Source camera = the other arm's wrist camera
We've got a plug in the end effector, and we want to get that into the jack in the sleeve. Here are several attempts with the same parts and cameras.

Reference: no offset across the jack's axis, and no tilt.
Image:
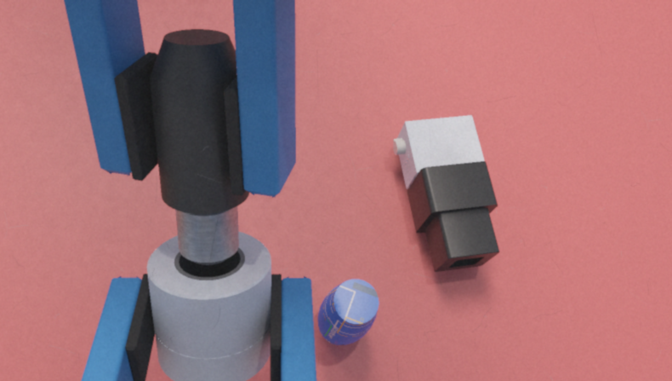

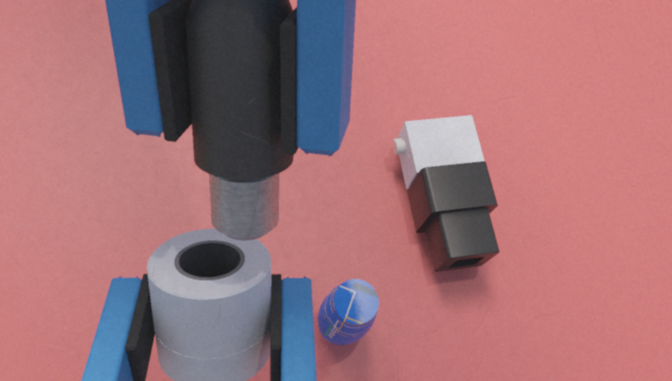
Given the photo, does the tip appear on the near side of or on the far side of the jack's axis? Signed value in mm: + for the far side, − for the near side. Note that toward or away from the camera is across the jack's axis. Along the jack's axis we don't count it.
-10.6
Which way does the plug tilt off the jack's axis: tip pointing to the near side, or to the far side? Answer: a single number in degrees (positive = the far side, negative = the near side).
0
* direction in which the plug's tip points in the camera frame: [-0.04, 0.87, 0.49]

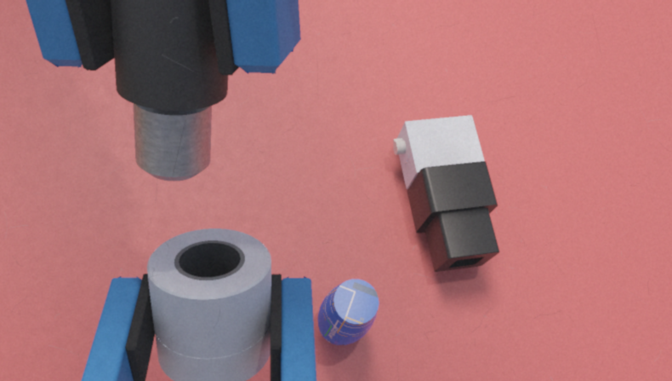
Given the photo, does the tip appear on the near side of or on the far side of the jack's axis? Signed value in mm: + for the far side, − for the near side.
-11.0
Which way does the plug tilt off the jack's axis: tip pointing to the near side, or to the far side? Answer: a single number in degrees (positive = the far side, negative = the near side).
3
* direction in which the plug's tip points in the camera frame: [-0.11, 0.84, 0.52]

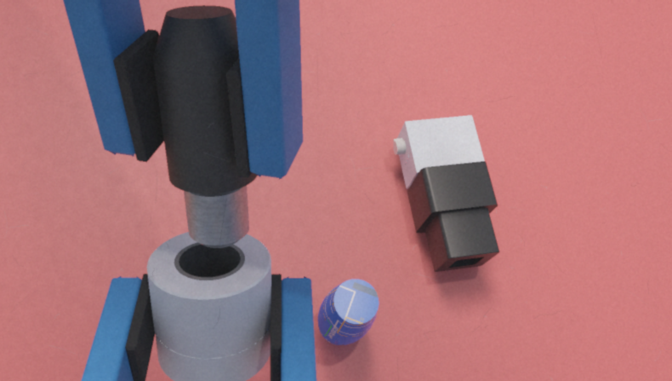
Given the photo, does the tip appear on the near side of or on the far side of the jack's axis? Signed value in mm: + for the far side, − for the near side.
-0.5
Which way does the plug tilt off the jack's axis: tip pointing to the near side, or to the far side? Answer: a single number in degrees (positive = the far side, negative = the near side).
-1
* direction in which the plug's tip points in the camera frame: [0.00, 0.87, 0.49]

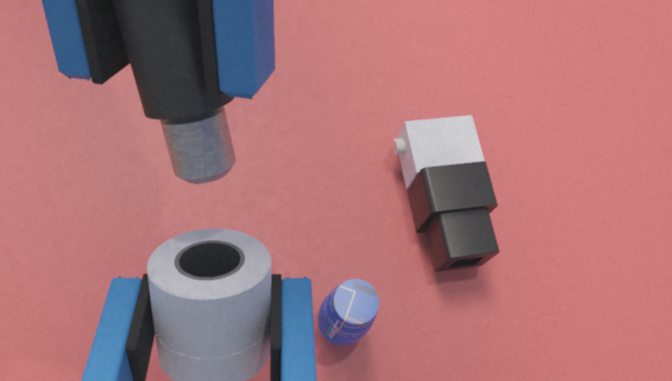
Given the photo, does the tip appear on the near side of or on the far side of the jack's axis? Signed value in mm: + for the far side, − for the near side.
2.2
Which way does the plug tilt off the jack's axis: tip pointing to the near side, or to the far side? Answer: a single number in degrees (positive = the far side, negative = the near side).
-6
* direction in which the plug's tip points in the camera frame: [0.16, 0.90, 0.41]

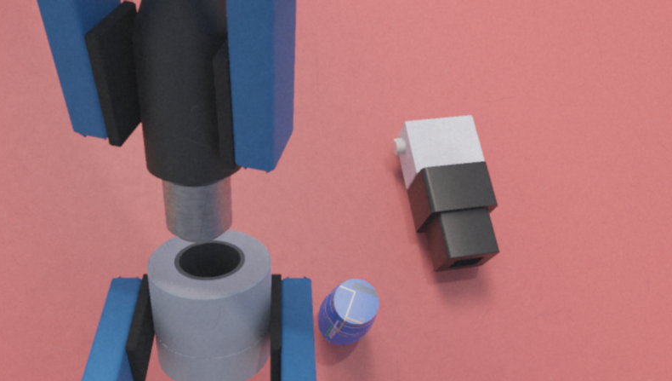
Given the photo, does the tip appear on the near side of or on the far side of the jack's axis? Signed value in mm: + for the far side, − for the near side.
-6.7
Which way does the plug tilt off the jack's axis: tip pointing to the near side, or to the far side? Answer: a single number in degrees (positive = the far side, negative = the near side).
0
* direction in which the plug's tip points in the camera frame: [-0.03, 0.87, 0.49]

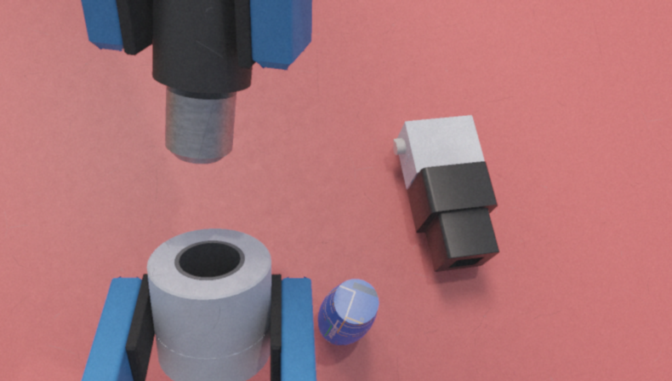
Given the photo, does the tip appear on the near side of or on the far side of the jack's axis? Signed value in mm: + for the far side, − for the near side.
-2.2
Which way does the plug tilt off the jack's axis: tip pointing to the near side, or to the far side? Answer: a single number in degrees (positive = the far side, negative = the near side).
-2
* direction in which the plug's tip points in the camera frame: [-0.13, 0.89, 0.43]

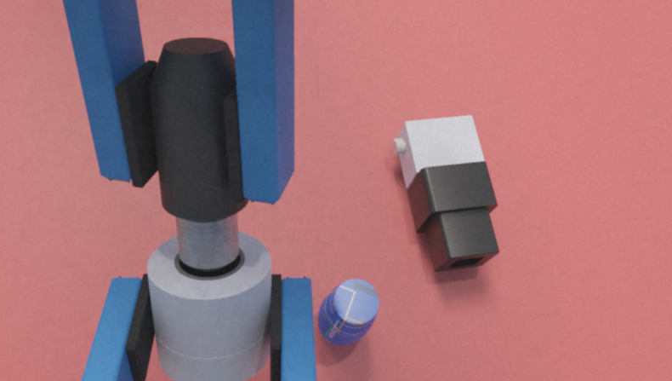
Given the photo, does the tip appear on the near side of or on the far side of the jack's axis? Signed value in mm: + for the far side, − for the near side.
0.0
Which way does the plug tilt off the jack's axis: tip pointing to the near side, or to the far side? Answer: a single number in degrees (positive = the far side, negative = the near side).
0
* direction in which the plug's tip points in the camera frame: [-0.03, 0.87, 0.49]
